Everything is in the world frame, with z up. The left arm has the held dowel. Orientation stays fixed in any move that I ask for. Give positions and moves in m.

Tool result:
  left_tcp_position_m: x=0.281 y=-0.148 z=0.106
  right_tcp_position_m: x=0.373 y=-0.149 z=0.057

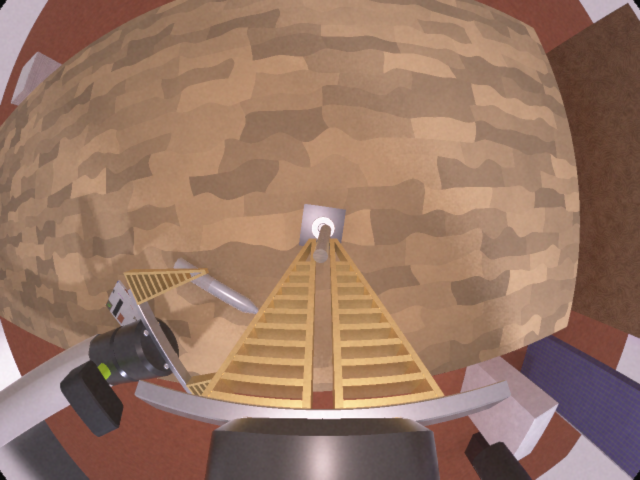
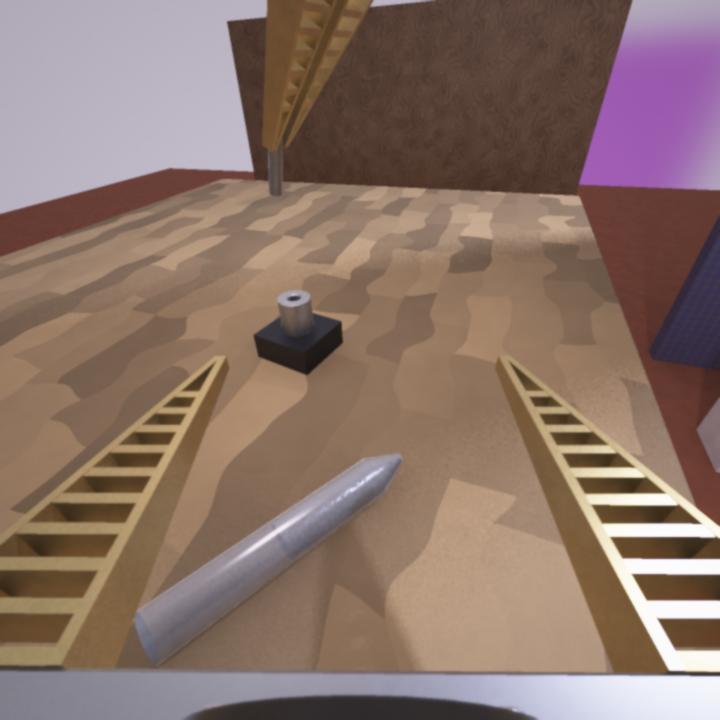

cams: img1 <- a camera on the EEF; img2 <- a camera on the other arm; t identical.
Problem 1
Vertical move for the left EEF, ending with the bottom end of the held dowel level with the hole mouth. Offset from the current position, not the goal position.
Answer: x=0.000 y=0.000 z=-0.052
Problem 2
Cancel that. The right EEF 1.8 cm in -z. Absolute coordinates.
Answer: x=0.373 y=-0.149 z=0.039
